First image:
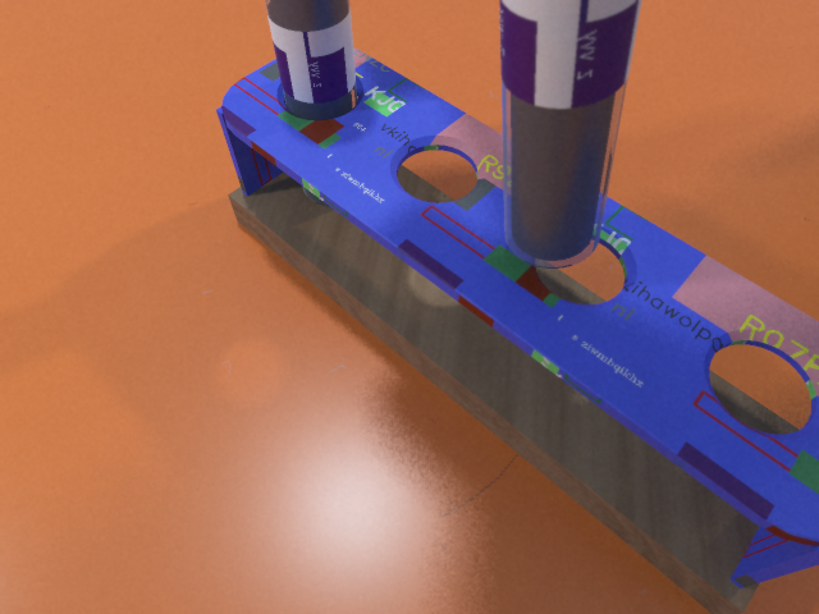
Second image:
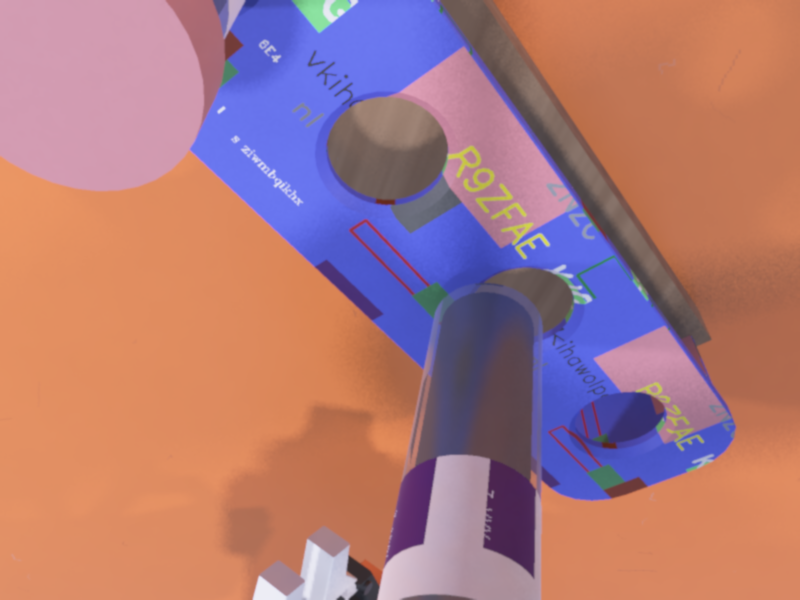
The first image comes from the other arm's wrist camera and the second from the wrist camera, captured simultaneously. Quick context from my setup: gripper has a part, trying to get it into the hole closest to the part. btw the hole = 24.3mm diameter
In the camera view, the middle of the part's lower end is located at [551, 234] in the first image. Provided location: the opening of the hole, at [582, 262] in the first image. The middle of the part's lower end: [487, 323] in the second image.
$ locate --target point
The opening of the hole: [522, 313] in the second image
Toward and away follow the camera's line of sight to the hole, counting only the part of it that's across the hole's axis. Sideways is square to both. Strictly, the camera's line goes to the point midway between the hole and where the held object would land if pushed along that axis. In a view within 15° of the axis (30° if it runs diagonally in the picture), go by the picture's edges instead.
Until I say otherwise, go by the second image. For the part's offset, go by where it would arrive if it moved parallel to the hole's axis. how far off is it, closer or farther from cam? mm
closer, 5.9 mm

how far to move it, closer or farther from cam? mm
farther, 5.9 mm

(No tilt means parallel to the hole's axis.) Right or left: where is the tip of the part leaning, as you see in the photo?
right

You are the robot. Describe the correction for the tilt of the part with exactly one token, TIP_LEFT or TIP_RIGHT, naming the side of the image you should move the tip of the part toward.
TIP_LEFT

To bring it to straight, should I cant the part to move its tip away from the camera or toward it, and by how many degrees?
Tip toward the camera, 5°

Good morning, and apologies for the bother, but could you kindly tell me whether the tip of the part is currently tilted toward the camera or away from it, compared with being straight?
Away
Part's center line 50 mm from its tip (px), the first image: [564, 57]
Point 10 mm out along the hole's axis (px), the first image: [592, 237]
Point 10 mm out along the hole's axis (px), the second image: [527, 344]
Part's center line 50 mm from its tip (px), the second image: [467, 514]
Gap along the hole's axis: 8.1 mm
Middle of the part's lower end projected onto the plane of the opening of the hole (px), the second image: [485, 299]
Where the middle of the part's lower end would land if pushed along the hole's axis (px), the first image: [545, 254]
